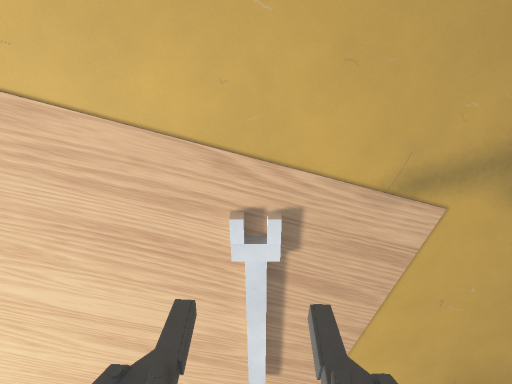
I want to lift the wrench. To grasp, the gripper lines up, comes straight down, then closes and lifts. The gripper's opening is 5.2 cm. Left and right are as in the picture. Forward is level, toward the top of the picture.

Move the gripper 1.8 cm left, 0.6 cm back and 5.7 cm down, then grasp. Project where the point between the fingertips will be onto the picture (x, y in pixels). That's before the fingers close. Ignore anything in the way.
(227, 241)

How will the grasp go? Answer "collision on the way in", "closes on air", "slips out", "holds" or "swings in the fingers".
collision on the way in

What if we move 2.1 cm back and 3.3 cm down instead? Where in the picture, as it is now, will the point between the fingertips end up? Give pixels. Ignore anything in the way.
(254, 288)

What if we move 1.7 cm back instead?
(252, 332)

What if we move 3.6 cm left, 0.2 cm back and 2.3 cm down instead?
(185, 274)

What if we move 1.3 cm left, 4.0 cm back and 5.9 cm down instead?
(236, 279)

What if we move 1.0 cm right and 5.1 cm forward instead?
(276, 218)

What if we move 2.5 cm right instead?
(307, 310)

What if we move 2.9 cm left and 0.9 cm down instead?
(192, 293)
